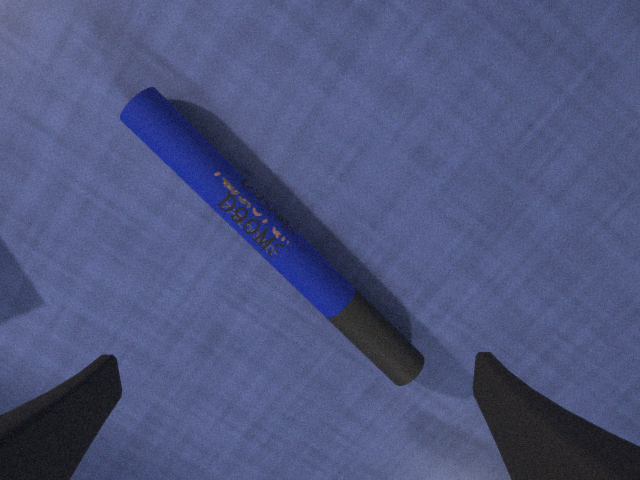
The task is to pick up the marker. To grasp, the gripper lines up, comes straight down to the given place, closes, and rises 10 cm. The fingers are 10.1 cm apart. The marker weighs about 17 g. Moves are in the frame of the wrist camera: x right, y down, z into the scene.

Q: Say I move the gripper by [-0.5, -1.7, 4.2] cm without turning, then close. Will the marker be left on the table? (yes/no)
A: no

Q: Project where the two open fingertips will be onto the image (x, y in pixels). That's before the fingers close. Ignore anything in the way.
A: [158, 294] and [419, 292]

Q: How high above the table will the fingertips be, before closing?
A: 0.6 cm
